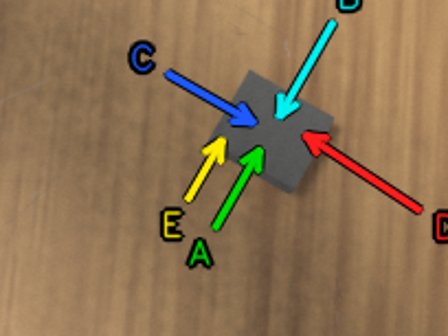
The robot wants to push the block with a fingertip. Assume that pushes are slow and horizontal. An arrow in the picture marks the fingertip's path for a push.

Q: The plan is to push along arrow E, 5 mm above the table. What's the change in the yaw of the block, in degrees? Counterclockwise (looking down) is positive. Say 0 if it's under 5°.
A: -29
